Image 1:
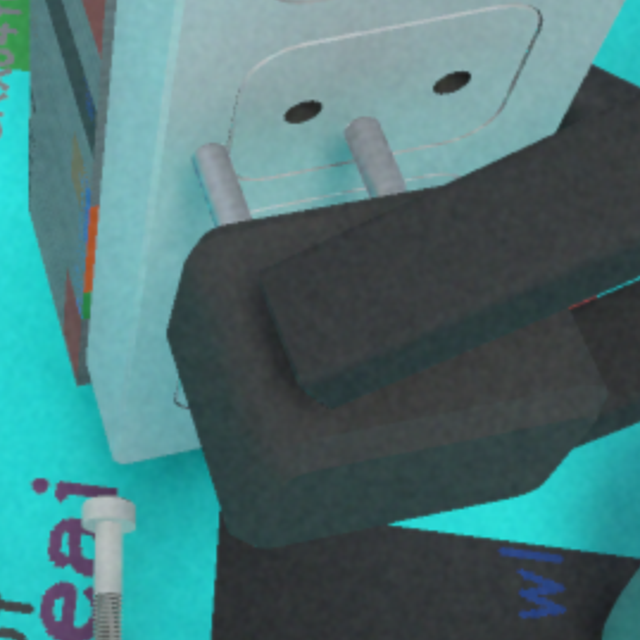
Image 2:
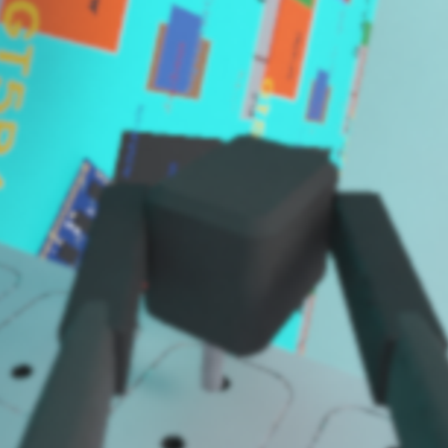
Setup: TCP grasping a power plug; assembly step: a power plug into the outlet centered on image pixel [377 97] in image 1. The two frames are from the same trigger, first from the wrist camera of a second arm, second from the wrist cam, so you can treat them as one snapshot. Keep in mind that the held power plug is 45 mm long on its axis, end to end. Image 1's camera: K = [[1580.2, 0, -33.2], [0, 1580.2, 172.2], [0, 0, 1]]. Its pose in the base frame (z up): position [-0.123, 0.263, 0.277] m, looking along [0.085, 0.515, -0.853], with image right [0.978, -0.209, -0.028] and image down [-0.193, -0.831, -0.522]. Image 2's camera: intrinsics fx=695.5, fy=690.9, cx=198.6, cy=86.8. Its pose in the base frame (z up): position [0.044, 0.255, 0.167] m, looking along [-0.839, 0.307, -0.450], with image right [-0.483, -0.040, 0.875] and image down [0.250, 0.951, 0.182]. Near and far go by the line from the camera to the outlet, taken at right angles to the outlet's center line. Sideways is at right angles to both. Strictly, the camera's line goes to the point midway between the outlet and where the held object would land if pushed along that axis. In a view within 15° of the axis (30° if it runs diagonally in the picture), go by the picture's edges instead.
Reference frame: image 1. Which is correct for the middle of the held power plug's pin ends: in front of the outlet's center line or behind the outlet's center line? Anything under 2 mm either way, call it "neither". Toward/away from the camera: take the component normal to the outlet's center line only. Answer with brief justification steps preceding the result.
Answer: Image 1: tip at (284, 137), outlet at (377, 97)
Image 2: tip at (233, 360), outlet at (197, 411)
Let g be the gap along the axis, d the offset away from image 1's camera, and s the offset to the right in image 1
s ≈ -12.0 mm
In image 1 it looks 0.2 mm out along the axis: 0.87 g + 0.48 d + 0.02 s = 0.2
In image 2 it looks 7.0 mm across the axis (right is positive): -0.99 d - 0.11 s = 7.0
Solving: g = 3.7 mm, d = -5.7 mm
=> in front

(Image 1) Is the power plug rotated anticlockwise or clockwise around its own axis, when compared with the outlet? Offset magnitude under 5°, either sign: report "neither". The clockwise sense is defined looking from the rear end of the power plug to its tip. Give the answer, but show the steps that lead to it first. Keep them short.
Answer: Across its tip, its midline runs from (190, 154) to (376, 121)
Matched to the outlet, that would run from (190, 156) to (377, 119)
So it's rolled about 3° clockwise
=> neither

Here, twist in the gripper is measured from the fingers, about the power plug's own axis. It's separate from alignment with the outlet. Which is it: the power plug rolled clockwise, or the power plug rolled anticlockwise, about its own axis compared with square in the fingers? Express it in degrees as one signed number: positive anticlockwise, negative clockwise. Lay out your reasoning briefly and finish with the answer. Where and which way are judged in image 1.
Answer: Across its tip, its midline runs from (190, 154) to (376, 121)
Square in the fingers, that would run from (197, 178) to (374, 95)
So it's rolled about 30° clockwise
=> -30

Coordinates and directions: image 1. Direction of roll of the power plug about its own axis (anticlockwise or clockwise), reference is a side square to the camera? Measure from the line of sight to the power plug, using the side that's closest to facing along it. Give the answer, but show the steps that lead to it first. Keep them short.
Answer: Across its tip, its midline runs from (190, 154) to (376, 121)
Square to the camera, that would run from (192, 172) to (378, 102)
So it's rolled about 21° clockwise
=> clockwise
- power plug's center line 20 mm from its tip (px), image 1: (340, 281)
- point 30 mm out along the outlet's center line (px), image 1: (469, 313)
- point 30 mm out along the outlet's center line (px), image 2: (204, 282)
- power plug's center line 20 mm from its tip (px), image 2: (240, 279)
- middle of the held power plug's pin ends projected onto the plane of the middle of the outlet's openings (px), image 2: (232, 374)
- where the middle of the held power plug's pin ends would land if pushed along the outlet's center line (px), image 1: (274, 112)
